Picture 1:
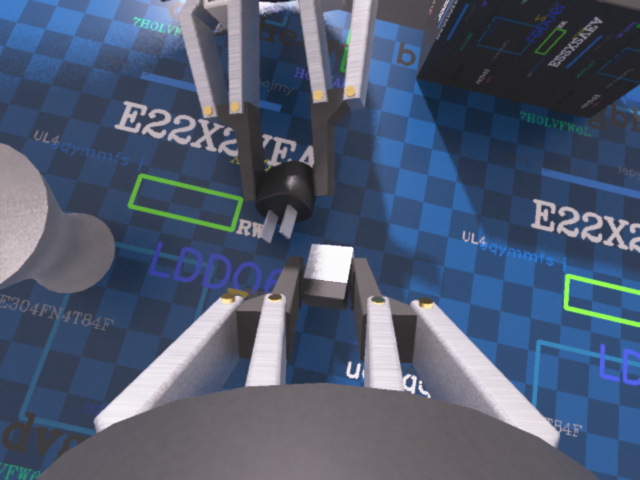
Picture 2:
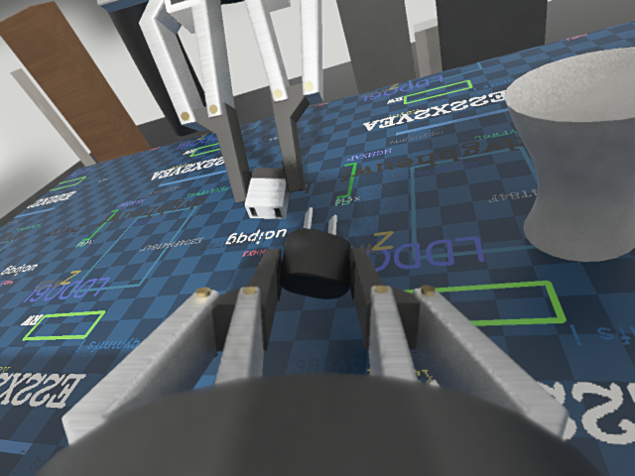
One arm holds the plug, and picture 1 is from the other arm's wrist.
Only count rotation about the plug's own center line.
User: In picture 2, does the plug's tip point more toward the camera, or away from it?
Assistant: Away
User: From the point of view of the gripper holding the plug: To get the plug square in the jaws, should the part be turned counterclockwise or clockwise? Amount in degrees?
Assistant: Counterclockwise, 22°
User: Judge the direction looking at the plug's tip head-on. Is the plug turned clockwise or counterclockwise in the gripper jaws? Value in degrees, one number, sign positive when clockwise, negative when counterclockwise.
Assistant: -22
